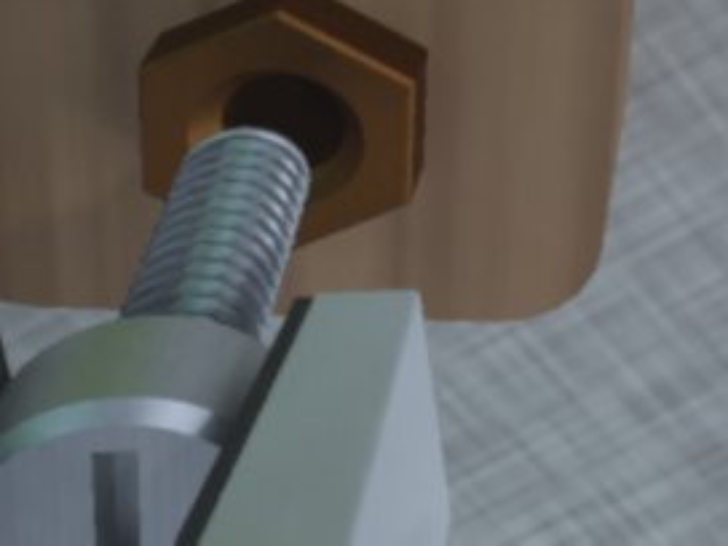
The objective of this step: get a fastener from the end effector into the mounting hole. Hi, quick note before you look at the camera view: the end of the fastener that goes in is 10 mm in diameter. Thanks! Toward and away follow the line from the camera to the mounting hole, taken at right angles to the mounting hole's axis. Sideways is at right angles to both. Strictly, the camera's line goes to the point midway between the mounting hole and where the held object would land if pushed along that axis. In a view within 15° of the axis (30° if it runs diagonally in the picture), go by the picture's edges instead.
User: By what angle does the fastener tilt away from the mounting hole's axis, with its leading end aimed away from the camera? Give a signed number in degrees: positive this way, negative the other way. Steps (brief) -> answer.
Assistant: Leading end at [245, 175]
30 mm back along its center line: [125, 514]
If it were straight, that would be at [73, 526]
The difference has a component of 22.8 px towards the camera
At about 12.53 px/mm, that's 22.8 / 12.53 = 1.8 mm
Its rear end leans asin(1.8 / 30) = 3° that way, so its leading end points away from the camera
Final answer: 3
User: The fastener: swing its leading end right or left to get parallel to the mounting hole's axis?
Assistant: right
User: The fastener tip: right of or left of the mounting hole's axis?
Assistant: left
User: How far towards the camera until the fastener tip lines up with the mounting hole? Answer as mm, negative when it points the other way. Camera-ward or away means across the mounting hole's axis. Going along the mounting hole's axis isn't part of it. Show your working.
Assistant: Leading end at [245, 175], mounting hole at [276, 140]
Gap along the axis ≈ 6.7 mm
Pushed straight in, it lands at [273, 119]
Its miss has a component of 19.0 px towards the camera
Scale that way ≈ 9.89 px/mm
Offset = 19.0 / 9.89 = 1.9 mm
Final answer: -1.9
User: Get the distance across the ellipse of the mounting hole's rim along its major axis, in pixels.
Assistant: 128 px
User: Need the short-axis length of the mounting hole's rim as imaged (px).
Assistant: 99 px
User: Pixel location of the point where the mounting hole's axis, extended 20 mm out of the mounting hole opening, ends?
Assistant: [185, 331]
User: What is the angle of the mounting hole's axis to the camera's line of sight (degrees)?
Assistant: 42 degrees
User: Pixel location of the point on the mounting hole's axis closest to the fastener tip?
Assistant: [249, 197]
